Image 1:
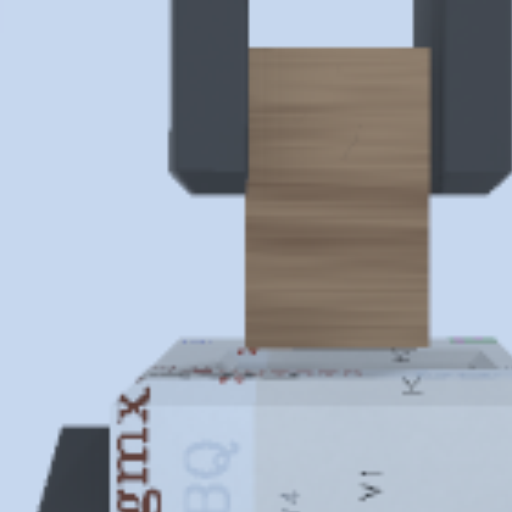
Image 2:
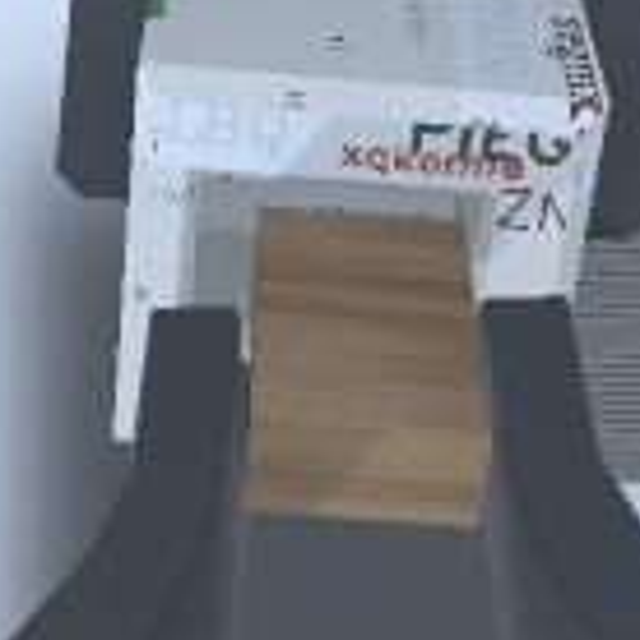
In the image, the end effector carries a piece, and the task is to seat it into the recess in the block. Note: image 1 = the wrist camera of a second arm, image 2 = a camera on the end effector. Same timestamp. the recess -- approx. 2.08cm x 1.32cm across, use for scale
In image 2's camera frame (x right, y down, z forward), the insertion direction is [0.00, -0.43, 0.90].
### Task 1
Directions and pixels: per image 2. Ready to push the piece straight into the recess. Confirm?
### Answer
Yes. It's lined up and straight, so slide it straight in.

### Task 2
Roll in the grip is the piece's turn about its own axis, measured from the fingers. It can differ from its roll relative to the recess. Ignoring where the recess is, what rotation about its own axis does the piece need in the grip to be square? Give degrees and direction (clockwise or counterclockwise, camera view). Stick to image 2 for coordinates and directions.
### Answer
8° counterclockwise

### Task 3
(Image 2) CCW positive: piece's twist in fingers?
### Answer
-8°
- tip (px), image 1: (337, 344)
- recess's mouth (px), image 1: (355, 359)
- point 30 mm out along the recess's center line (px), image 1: (355, 8)
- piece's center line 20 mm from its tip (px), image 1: (336, 106)
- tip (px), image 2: (356, 255)
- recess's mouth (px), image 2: (333, 267)
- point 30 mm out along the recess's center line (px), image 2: (337, 539)
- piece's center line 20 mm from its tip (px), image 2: (363, 426)
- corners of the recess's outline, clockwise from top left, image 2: (200, 181), (482, 204), (459, 349), (188, 328)
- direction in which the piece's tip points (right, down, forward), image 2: [0.00, -0.43, 0.90]
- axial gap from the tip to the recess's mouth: 1.5 mm
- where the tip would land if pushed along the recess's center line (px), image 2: (356, 244)
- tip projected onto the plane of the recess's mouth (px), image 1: (337, 362)
